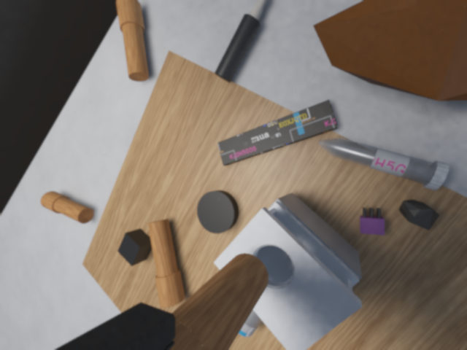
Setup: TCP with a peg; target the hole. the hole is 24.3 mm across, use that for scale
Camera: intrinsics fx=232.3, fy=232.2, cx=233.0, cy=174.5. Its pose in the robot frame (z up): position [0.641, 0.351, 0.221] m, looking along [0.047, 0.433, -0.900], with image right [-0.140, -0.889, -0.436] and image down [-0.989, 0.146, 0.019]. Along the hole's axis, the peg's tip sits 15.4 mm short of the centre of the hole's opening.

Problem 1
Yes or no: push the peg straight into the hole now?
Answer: No. Swing the peg's back end 3° toward the top of the picture, pivoting on its leading end. Move the peg 0.0090 m to the right. Then push it straight in.
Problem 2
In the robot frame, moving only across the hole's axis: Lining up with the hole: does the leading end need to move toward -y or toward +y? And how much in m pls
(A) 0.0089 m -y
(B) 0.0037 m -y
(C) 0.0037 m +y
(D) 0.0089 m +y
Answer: A
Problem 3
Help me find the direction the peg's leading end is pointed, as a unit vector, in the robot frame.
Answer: [0.05, -0.01, -1.00]
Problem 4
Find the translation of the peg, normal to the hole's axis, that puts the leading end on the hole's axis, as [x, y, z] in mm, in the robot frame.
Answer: [-1.3, -8.9, 0.0]
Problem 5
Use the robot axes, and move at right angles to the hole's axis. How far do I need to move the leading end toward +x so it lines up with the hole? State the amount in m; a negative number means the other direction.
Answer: -0.0013
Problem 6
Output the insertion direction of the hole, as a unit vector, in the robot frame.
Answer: [0.00, 0.00, -1.00]
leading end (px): (248, 274)
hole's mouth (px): (272, 266)
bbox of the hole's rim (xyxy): [252, 245, 292, 287]
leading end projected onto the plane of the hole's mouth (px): (257, 263)
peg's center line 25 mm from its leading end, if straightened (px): (227, 296)
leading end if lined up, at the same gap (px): (263, 277)
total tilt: 3°
